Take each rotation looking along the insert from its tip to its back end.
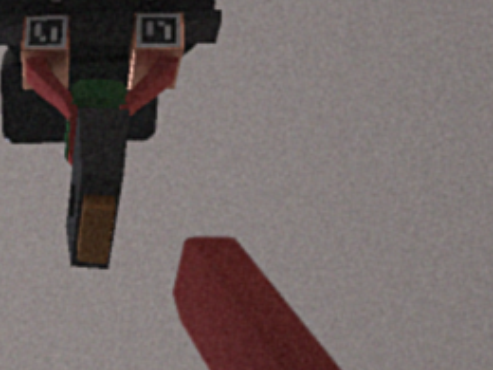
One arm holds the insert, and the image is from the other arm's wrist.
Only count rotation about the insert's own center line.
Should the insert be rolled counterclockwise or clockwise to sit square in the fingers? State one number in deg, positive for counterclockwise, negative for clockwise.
3

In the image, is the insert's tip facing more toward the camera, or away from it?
toward
